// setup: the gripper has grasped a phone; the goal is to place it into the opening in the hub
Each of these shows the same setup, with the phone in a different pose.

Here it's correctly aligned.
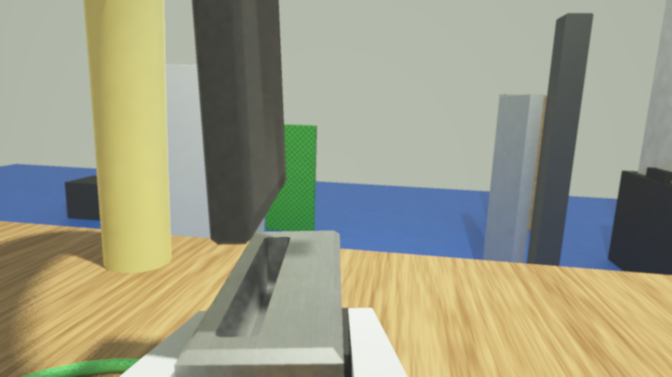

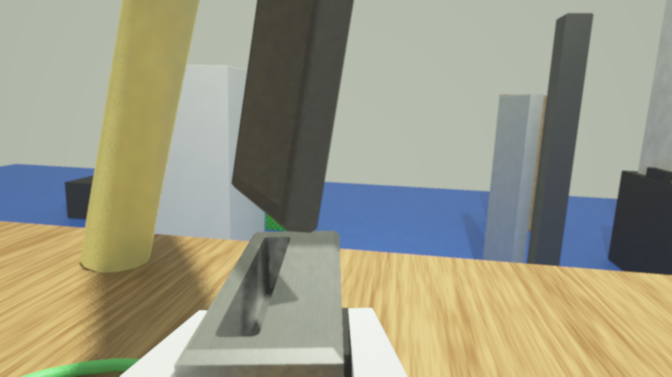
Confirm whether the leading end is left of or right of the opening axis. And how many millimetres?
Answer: Right, 1.6 mm
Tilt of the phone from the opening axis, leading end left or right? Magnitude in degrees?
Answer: Left, 11°
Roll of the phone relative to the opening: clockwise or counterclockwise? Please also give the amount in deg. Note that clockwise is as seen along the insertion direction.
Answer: Counterclockwise, 23°
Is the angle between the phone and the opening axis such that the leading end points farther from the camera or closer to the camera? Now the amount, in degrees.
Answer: Closer, 4°
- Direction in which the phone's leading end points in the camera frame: [-0.16, 0.98, 0.10]

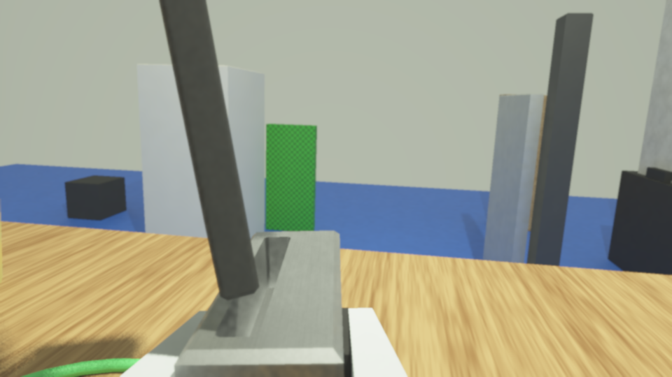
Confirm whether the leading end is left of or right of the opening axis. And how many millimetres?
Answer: Left, 9.4 mm
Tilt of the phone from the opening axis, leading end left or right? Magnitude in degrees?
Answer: Right, 7°
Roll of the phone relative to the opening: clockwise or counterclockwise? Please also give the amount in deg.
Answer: Counterclockwise, 19°
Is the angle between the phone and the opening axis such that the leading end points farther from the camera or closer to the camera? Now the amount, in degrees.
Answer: Closer, 3°
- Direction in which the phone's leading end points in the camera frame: [0.15, 0.97, 0.17]

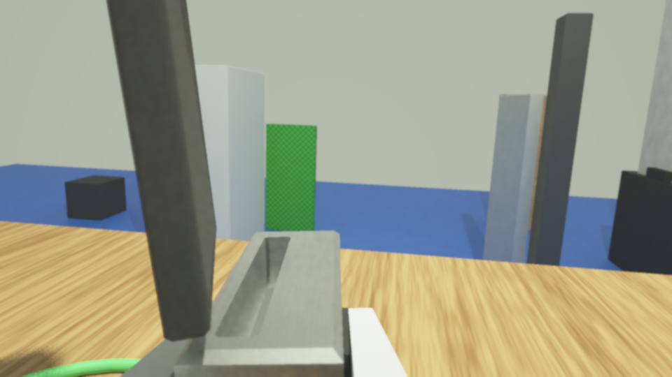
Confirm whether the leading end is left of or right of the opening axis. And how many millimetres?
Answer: Left, 16.6 mm
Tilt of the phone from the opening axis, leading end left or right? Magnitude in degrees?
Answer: Right, 3°
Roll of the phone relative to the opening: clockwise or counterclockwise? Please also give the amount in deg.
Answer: Counterclockwise, 14°
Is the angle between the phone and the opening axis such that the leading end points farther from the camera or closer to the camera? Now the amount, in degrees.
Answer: Farther, 1°
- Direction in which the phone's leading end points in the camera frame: [0.07, 0.97, 0.22]

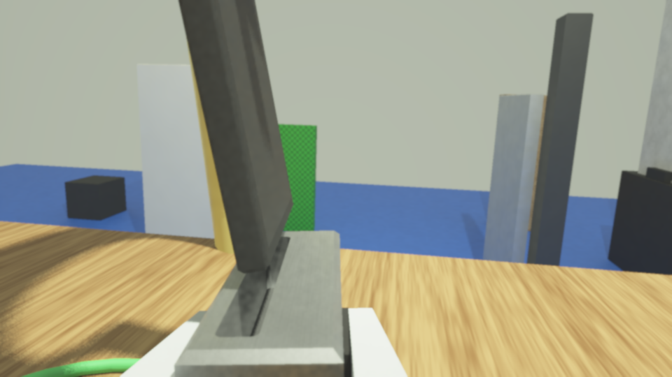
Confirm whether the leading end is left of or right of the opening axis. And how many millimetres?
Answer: Right, 3.6 mm
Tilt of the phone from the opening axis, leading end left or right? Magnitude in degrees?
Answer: Right, 8°
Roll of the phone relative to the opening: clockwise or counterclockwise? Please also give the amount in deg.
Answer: 0°
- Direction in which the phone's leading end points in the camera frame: [0.16, 0.97, 0.19]

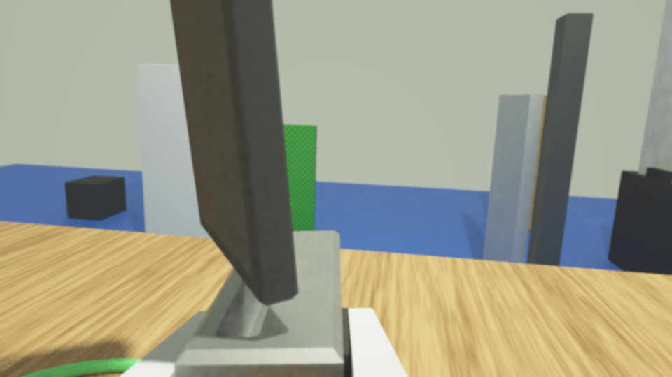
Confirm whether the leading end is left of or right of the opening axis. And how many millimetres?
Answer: Left, 6.1 mm
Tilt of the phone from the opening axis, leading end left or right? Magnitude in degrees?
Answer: Right, 3°
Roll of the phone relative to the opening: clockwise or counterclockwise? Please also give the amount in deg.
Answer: Counterclockwise, 27°
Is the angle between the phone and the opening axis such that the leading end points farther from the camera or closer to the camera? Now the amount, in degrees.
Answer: Farther, 1°
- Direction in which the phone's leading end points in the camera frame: [0.07, 0.97, 0.22]

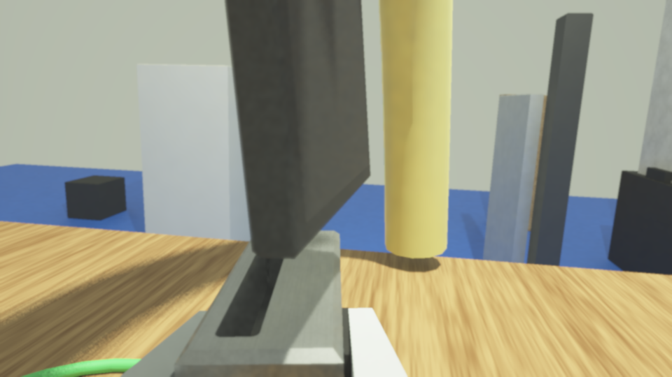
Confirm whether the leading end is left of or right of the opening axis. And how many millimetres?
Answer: Right, 17.4 mm
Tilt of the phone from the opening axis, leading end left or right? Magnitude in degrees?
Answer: Right, 3°
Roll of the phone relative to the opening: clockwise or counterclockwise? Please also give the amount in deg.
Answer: Clockwise, 14°
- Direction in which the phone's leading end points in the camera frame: [0.07, 0.98, 0.19]

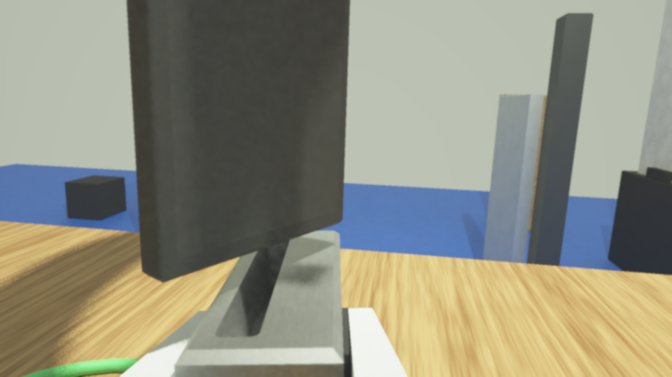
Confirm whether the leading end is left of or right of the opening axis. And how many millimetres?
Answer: Right, 0.2 mm
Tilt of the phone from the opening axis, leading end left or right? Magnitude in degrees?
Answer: Left, 3°
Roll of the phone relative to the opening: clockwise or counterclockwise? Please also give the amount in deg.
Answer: Clockwise, 37°
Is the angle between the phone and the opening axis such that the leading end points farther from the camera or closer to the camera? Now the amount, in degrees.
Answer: Farther, 1°
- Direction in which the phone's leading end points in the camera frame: [-0.03, 0.98, 0.19]
